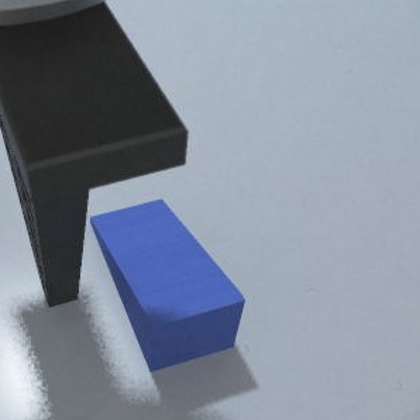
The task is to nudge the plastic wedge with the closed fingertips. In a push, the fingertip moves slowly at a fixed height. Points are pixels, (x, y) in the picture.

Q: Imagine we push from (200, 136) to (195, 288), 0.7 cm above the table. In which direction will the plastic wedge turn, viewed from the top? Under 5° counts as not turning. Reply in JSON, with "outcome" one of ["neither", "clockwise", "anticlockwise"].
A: {"outcome": "neither"}
